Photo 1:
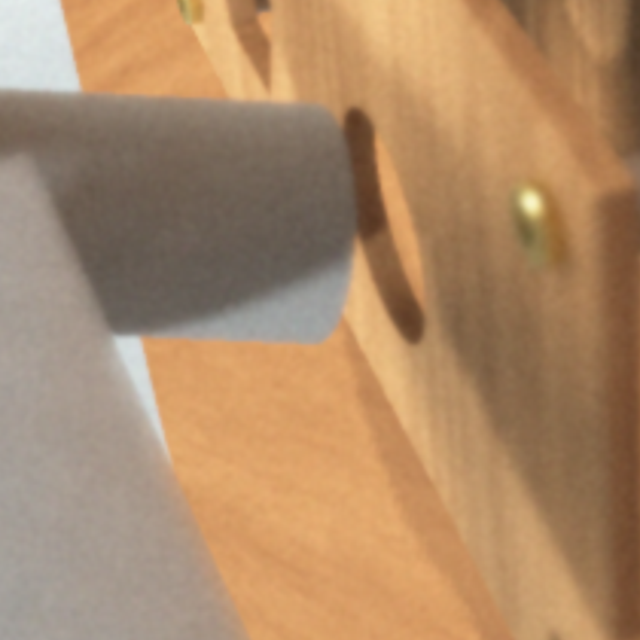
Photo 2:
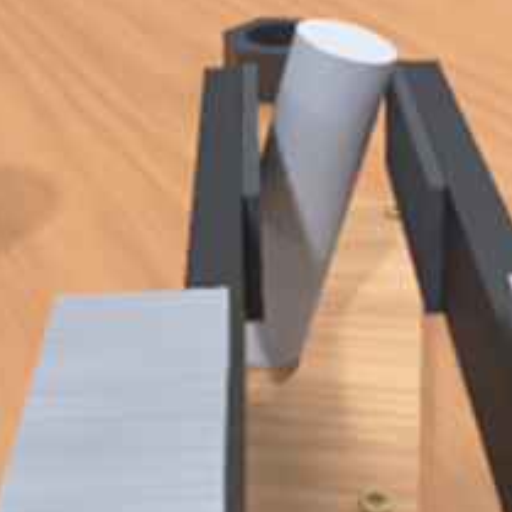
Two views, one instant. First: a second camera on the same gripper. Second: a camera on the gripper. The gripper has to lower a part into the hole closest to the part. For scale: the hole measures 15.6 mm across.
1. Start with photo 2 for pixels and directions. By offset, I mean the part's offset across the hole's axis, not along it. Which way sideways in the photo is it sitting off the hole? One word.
right
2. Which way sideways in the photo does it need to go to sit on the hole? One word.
left
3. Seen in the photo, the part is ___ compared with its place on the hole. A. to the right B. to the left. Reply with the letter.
A
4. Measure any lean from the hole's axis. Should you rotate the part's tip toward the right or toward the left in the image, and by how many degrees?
Toward the right, 16°
